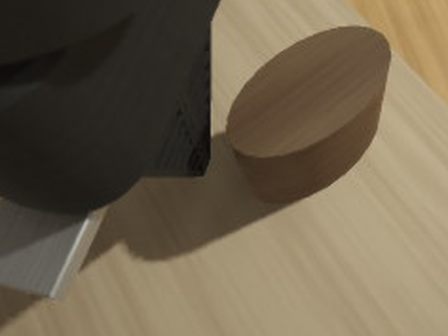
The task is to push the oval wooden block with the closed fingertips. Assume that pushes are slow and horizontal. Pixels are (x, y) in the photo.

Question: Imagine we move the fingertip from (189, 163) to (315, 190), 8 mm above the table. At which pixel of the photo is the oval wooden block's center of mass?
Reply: (314, 118)

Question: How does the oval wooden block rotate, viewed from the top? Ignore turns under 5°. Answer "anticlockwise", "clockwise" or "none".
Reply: anticlockwise
